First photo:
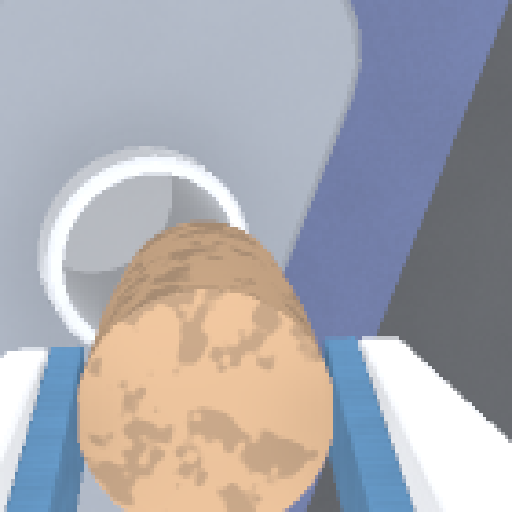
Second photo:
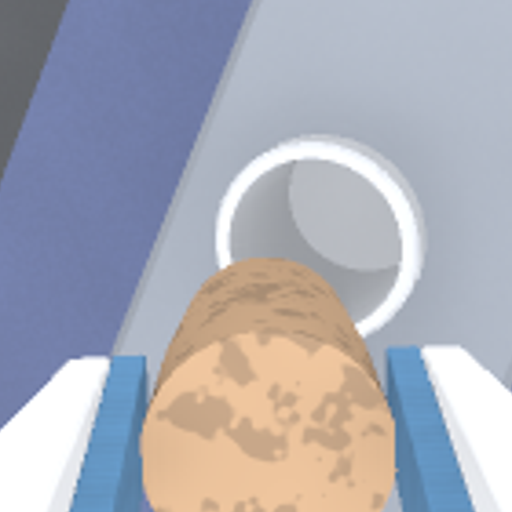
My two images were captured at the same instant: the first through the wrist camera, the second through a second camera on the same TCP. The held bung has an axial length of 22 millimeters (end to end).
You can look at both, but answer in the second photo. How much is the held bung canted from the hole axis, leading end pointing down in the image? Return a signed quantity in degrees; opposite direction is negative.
-1
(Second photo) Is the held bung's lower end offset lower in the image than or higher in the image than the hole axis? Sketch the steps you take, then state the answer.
Leading end at (265, 337), hole at (314, 245)
Gap along the axis ≈ 19.4 mm
Pushed straight in, it lands at (322, 273)
Its miss has a component of 27.7 px down in the image
Scale that way ≈ 10.91 px/mm
Offset = 27.7 / 10.91 = 2.5 mm
=> Lower
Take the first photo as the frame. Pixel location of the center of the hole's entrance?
(150, 260)
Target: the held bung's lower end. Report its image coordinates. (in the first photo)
(203, 302)
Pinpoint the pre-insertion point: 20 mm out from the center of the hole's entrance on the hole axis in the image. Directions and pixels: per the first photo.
(215, 336)
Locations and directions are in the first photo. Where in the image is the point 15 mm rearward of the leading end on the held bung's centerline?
(204, 372)
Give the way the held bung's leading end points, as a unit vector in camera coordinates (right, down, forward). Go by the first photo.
[-0.04, -0.14, 0.99]
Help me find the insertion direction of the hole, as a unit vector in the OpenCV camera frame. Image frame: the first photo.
[-0.30, -0.15, 0.94]
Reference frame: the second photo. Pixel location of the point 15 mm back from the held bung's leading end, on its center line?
(267, 411)
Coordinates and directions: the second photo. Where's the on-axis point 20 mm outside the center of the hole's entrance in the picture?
(253, 306)
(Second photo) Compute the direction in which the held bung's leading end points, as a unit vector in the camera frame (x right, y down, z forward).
[-0.04, -0.14, 0.99]
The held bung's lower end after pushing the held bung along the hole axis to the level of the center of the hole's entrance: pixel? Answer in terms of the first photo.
(142, 233)
